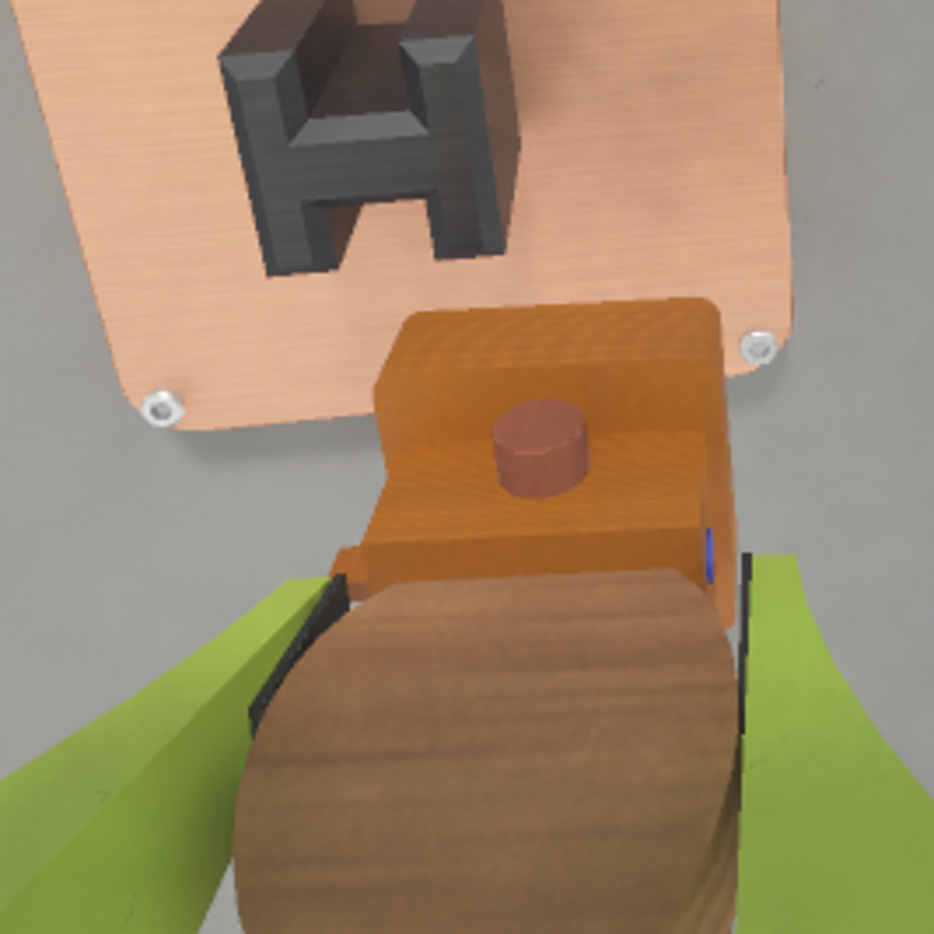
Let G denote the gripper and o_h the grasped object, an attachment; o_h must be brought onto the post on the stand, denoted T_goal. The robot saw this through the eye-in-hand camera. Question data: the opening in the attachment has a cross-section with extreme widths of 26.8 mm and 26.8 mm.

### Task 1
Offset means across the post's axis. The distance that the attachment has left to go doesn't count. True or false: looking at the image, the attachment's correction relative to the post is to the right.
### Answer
False
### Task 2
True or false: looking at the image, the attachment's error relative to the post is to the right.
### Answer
True
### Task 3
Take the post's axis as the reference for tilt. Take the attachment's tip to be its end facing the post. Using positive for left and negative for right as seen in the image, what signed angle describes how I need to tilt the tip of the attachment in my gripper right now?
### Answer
6°
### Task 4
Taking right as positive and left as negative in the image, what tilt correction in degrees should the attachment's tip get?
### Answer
-6°
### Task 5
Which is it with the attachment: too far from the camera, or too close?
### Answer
Too far from the camera, 20.8 mm.
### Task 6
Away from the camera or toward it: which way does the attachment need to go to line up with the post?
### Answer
toward
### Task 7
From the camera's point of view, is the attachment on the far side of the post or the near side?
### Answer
The far side
